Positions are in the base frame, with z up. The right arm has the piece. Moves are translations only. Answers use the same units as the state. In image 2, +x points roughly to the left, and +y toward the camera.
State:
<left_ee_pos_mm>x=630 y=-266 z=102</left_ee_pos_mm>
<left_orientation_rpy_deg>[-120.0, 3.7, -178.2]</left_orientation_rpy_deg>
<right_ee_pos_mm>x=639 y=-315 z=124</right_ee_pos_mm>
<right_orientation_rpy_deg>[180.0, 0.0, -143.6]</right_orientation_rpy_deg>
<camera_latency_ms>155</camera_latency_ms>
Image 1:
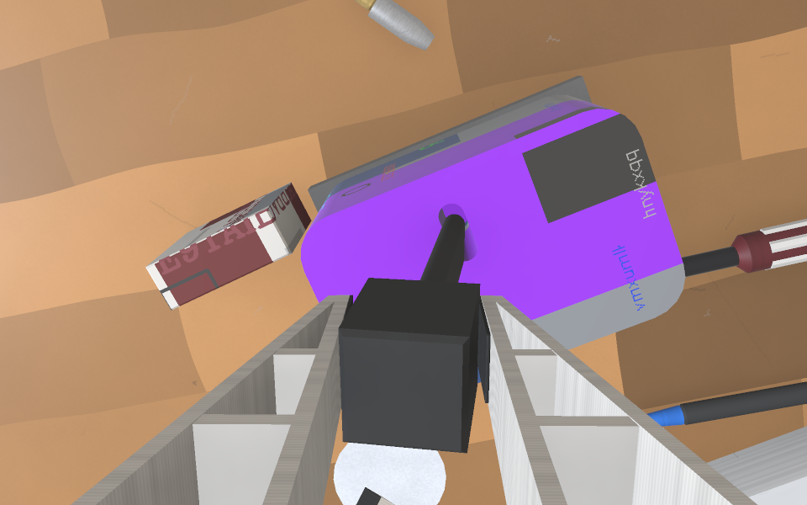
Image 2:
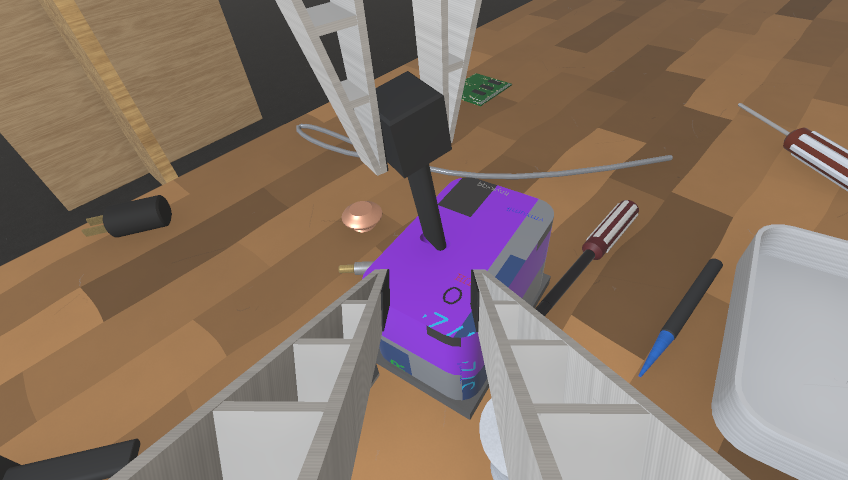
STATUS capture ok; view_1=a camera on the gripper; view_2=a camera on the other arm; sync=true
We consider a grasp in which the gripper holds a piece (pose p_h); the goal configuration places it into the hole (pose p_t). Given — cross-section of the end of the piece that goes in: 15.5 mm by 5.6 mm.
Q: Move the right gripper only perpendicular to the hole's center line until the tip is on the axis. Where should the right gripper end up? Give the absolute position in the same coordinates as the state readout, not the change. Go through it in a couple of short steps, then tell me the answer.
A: Now at x=639 y=-315 z=124
Move by x=0 y=-2 z=0
x: 639 + 0 = 639
y: -315 - 2 = -317
z: 124 + 0 = 124
=> x=639 y=-317 z=124
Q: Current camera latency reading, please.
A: 155 ms
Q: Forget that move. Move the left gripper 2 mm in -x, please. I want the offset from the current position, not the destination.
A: x=-2 y=0 z=0
